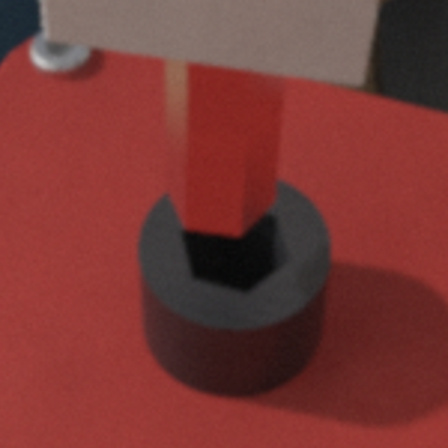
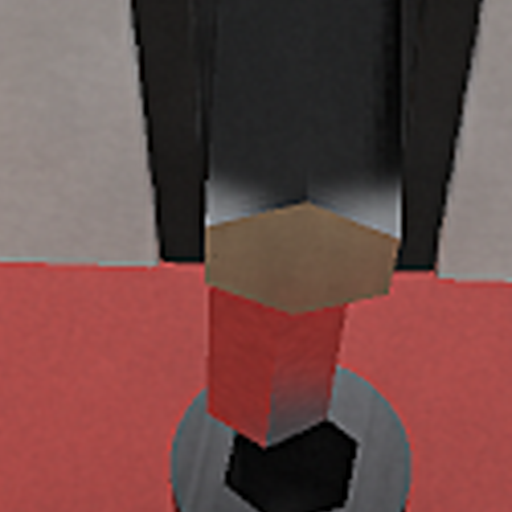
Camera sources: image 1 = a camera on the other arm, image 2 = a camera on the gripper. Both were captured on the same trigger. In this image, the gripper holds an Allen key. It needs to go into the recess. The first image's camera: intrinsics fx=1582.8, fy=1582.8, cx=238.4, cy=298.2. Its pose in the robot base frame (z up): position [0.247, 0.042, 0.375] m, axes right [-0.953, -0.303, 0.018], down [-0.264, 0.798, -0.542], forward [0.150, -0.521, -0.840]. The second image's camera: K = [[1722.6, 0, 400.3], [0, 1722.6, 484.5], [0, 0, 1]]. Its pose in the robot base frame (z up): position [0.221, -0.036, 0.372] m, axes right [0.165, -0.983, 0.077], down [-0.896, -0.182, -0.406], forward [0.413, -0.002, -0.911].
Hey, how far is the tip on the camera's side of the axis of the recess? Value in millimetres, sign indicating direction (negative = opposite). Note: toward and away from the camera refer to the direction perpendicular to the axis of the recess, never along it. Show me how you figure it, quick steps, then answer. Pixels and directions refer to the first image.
The first image: tip at [220, 198], recess at [234, 246]
The second image: tip at [267, 388], recess at [291, 463]
Let g be the gap along the axis, d the offset away from the first image's camera, and s the offset to the right in the first image
s ≈ -1.3 mm
In the first image it looks 3.6 mm out along the axis: 0.57 g + 0.82 d + 0.01 s = 3.6
In the second image it looks -1.7 mm across the axis (right is positive): 0.99 d + 0.14 s = -1.7
Solving: g = 8.5 mm, d = -1.5 mm
So: 1.5

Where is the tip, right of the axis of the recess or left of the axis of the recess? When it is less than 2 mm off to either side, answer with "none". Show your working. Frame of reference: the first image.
Tip at [220, 198], recess at [234, 246]
Gap along the axis ≈ 8.6 mm
Pushed straight in, it lands at [219, 261]
Its miss has a component of 15.3 px left
Scale that way ≈ 12.23 px/mm
Offset = 15.3 / 12.23 = 1.3 mm
So: none

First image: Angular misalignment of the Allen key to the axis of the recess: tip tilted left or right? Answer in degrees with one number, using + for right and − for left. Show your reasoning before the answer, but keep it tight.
Tip at [220, 198]
10 mm back along its center line: [223, 112]
If it were straight, that would be at [221, 116]
The difference has a component of 2.3 px right
At about 13.94 px/mm, that's 2.3 / 13.94 = 0.2 mm
Its top leans asin(0.2 / 10) = 1° that way, so its tip points left
So: -1

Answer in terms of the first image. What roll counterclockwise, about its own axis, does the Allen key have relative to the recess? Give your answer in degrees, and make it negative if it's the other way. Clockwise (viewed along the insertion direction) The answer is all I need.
9
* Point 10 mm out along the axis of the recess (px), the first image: [237, 172]
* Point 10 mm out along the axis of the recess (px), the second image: [294, 394]
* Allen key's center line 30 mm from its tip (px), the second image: [297, 98]
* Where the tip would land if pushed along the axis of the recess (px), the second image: [266, 447]
